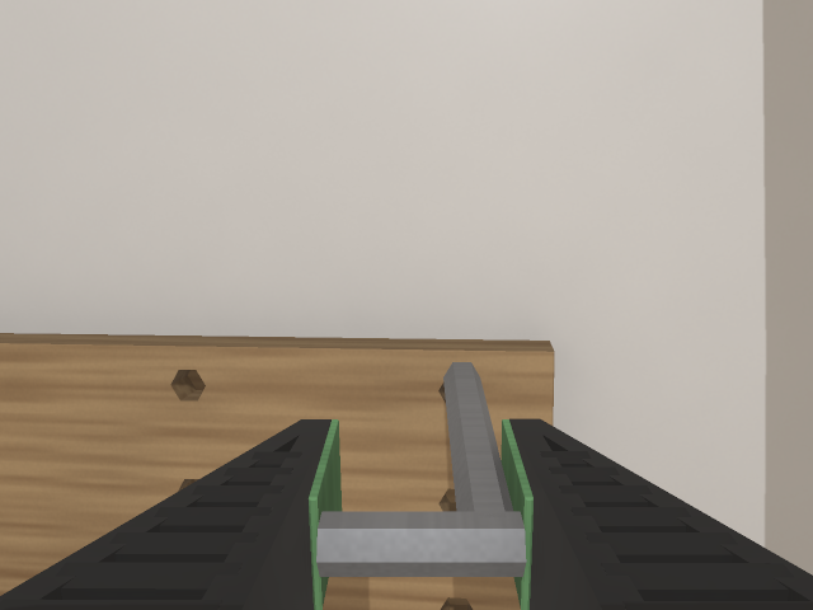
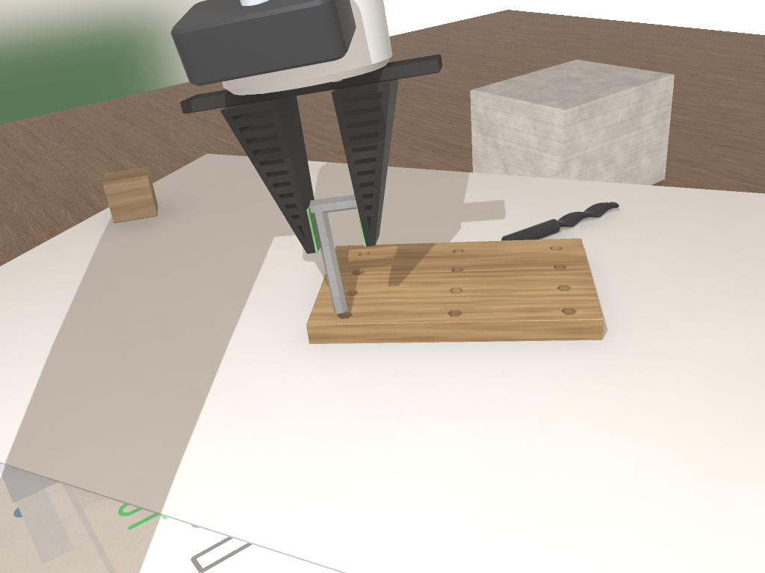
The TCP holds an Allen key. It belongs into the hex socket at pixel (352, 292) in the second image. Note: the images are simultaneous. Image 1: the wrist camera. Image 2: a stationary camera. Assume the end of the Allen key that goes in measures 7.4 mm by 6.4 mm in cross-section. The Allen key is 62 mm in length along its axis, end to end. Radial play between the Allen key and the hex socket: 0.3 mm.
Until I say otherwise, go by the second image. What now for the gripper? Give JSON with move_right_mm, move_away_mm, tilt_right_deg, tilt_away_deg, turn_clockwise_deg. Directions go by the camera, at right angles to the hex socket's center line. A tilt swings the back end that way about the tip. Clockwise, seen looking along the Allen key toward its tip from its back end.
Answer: {"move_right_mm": 7.3, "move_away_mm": 28.6, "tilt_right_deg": 4, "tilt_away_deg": -7, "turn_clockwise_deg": 0}
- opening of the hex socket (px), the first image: (457, 504)
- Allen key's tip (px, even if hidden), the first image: (461, 376)
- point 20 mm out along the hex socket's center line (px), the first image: (452, 549)
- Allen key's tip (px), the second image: (340, 311)
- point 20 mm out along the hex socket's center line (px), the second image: (348, 261)
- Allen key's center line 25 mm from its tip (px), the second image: (331, 268)
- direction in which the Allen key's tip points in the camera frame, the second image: [0.17, 0.92, 0.36]
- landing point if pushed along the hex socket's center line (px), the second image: (342, 319)
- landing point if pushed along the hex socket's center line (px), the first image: (462, 370)
